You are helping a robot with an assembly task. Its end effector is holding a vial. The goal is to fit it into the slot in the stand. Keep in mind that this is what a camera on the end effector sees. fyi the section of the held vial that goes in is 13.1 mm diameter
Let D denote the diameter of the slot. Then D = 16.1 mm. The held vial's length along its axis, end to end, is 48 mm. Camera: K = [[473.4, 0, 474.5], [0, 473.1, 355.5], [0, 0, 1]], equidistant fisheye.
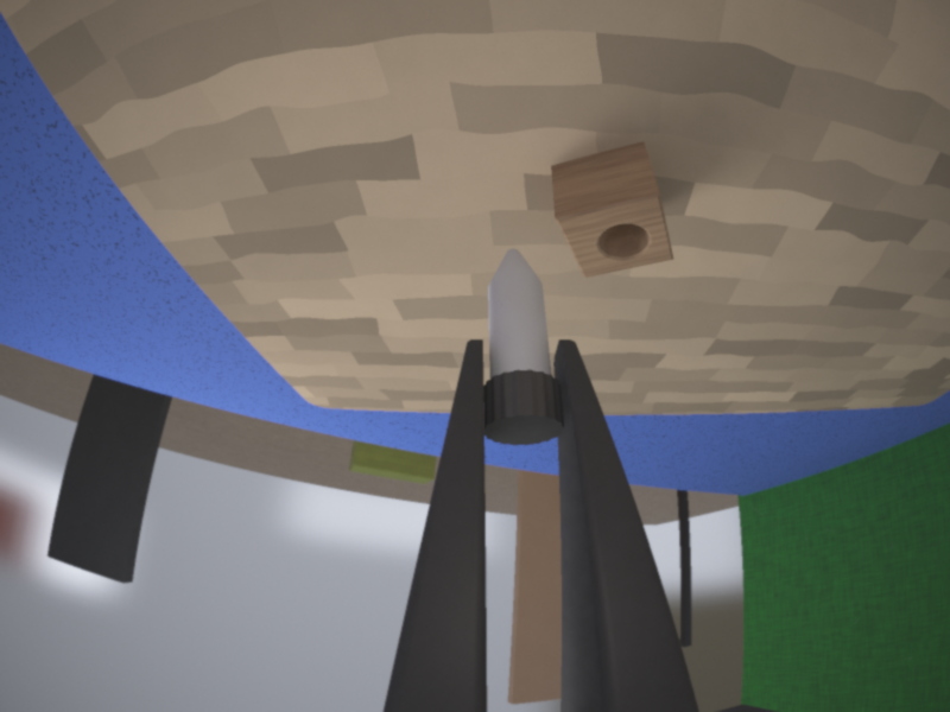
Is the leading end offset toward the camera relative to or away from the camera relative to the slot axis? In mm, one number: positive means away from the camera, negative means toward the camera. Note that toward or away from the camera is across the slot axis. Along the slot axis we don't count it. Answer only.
-22.1

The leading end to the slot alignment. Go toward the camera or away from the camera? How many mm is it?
22.1 mm away

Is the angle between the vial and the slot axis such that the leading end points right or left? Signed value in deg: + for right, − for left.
-4

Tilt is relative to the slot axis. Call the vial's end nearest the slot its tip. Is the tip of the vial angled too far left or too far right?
Too far left

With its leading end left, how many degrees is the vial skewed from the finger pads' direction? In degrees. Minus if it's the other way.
0

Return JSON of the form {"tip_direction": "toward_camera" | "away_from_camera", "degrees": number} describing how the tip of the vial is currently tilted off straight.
{"tip_direction": "away_from_camera", "degrees": 2}

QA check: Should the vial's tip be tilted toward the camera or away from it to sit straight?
The tip should be tilted 2° toward the camera.

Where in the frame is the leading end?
[513, 253]

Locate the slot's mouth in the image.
[624, 242]

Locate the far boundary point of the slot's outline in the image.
[623, 259]

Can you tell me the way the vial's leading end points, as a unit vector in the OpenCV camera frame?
[0.00, -0.86, 0.52]

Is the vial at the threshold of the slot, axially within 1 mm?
no

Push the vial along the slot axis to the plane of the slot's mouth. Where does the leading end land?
[513, 199]

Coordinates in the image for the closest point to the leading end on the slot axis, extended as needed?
[632, 294]

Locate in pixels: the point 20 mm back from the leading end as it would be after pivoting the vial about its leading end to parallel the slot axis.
[511, 319]

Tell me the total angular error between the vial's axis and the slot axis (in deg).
5
